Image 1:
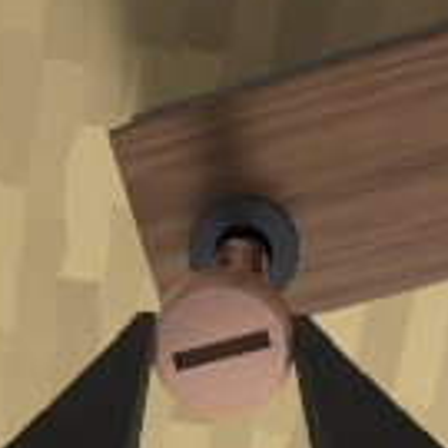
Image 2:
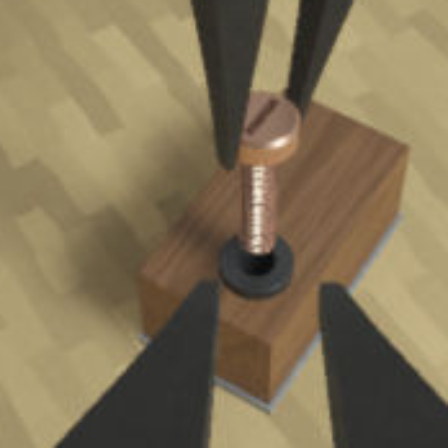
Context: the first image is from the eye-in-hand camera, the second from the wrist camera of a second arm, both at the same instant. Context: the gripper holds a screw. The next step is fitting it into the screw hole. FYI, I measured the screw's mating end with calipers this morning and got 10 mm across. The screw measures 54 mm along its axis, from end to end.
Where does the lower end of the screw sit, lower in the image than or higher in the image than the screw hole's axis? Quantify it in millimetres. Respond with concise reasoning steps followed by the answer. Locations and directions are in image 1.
Tip at (241, 264), screw hole at (243, 253)
Gap along the axis ≈ 9.7 mm
Pushed straight in, it lands at (243, 253)
Its miss has a component of 0.1 px down in the image
Scale that way ≈ 5.09 px/mm
Offset = 0.1 / 5.09 = 0.0 mm
So: 0.0 mm
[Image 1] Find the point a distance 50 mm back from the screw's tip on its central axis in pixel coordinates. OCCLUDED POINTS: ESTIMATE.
(223, 342)
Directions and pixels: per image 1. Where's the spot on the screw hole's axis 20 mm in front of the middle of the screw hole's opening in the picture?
(237, 276)
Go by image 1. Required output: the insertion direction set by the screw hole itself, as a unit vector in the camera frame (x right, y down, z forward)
[0.07, -0.30, 0.95]
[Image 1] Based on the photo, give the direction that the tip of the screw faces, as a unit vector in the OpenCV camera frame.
[0.07, -0.30, 0.95]
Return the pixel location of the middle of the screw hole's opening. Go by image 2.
(256, 260)
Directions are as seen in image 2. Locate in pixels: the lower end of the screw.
(257, 240)
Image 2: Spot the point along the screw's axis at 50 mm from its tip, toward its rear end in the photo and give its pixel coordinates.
(261, 125)
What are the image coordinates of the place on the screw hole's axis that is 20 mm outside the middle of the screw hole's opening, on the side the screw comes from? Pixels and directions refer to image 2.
(257, 219)
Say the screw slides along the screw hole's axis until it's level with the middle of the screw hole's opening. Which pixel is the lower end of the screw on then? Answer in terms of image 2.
(257, 259)
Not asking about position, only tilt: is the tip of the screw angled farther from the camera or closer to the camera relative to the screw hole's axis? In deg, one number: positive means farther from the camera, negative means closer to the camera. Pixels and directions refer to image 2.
0
